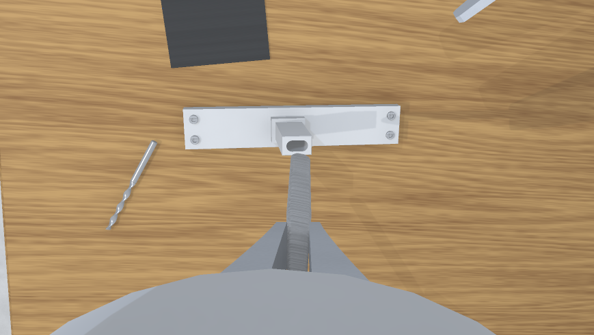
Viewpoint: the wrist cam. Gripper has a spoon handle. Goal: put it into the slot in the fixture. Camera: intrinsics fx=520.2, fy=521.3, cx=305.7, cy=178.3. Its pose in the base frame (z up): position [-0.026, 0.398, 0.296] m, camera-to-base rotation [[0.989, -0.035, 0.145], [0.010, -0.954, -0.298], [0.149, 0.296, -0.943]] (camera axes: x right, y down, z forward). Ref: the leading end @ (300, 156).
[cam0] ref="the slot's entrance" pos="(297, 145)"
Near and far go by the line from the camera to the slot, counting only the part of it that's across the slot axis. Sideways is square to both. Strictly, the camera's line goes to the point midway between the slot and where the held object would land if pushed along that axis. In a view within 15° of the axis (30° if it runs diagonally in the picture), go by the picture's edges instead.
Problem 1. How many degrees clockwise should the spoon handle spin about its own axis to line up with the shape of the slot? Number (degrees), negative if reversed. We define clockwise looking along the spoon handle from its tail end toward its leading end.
-11.5
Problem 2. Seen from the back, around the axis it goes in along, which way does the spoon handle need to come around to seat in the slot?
Counterclockwise
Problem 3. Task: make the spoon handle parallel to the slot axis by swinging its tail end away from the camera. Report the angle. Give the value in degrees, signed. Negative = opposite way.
-0.8
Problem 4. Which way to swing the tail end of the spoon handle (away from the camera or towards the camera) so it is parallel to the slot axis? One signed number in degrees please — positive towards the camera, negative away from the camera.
0.8
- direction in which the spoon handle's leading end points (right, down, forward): [0.00, -0.39, 0.92]
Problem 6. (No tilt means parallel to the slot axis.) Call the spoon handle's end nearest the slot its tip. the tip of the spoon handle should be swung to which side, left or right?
left
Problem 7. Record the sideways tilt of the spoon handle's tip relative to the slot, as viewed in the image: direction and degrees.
Right, 10.1°
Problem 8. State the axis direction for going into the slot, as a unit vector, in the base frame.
[0.00, 0.00, -1.00]
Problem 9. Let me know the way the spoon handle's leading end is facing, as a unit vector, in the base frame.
[0.15, 0.10, -0.98]
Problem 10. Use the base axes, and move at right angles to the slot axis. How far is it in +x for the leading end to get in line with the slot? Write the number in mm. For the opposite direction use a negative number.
0.0
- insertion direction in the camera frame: [-0.15, -0.30, 0.94]
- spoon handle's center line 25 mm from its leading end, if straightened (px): (308, 171)
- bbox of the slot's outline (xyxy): [286, 140, 307, 151]
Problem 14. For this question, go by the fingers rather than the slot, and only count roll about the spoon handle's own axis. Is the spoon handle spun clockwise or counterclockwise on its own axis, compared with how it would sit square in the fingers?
clockwise
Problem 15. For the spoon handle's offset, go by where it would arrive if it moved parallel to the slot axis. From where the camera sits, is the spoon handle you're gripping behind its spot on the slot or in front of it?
Behind
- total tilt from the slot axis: 10.1°
